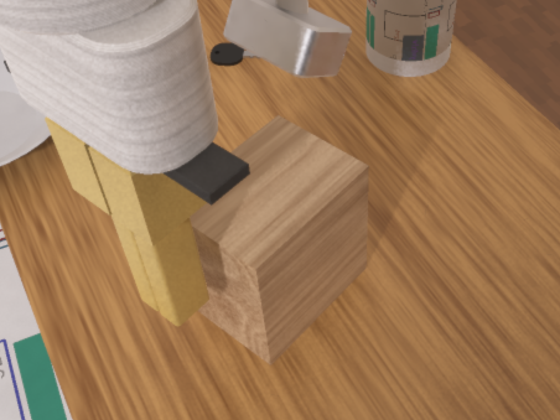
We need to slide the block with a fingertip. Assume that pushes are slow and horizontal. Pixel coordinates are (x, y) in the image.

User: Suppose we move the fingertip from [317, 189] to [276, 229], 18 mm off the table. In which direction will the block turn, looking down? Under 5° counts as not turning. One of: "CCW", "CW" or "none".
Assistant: CCW
